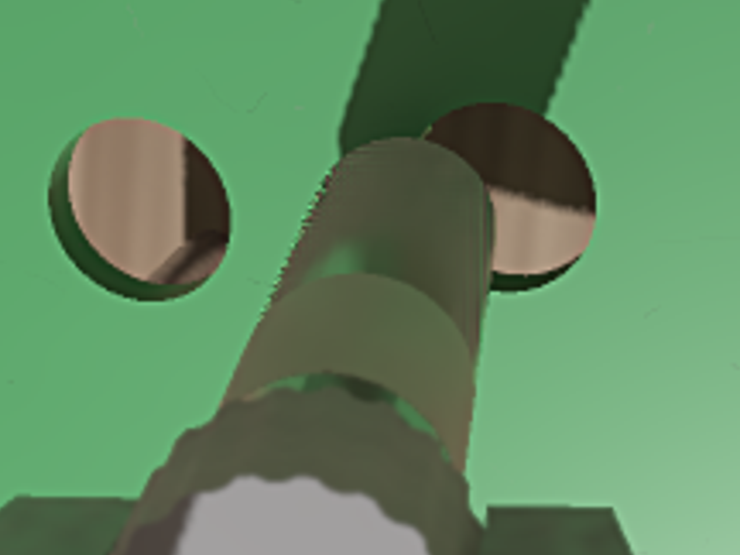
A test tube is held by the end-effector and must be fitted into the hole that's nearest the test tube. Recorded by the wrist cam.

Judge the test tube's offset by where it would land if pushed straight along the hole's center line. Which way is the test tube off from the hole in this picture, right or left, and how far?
Left, 5.5 mm

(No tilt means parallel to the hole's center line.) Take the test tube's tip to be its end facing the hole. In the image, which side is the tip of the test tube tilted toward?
Left

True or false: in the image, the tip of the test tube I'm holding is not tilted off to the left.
False

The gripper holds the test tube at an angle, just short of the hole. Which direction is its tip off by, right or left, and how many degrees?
Left, 13.8 degrees

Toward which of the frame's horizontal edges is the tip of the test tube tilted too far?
Toward the bottom edge

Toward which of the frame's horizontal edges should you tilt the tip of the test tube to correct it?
Toward the top edge

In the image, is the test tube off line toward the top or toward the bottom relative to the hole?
Toward the bottom

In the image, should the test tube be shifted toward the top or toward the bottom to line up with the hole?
Toward the top

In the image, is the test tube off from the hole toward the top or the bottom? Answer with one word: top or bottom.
bottom
